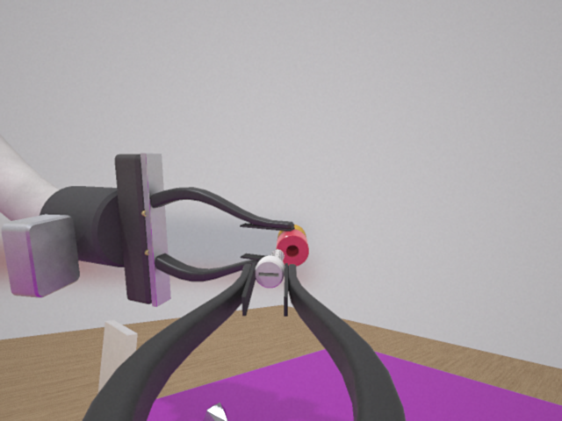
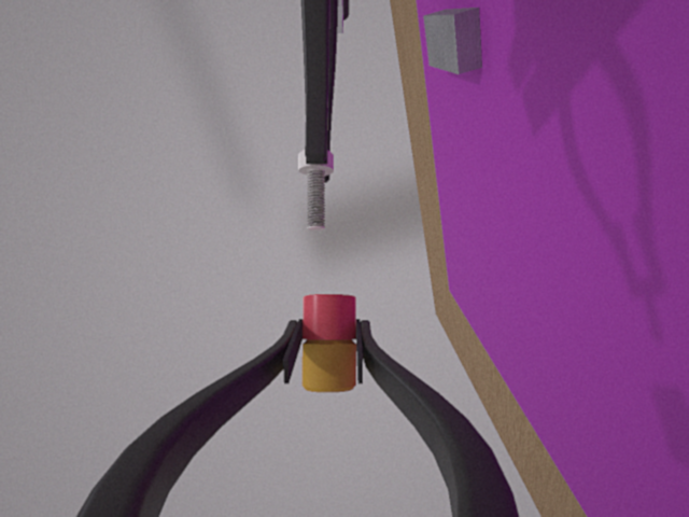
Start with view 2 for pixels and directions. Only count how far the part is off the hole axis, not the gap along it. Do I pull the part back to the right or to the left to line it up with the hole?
right
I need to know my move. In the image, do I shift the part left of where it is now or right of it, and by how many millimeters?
Right of it, 6.1 mm
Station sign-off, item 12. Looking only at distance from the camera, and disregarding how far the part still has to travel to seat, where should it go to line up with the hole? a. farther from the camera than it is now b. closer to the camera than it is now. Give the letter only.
a
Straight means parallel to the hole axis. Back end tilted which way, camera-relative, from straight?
Toward the camera.
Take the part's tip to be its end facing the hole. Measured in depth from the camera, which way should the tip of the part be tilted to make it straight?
Toward the camera
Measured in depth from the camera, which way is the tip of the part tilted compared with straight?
Away from the camera
